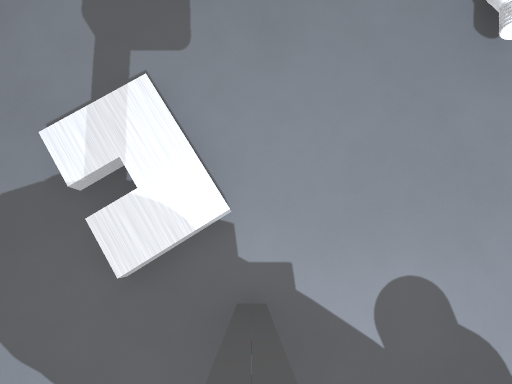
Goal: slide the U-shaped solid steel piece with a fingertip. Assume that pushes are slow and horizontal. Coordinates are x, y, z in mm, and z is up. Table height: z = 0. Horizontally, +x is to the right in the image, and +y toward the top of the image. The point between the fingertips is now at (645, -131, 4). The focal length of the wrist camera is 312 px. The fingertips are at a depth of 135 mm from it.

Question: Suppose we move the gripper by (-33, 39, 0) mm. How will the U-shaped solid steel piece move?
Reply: It slides along with almost no turn.
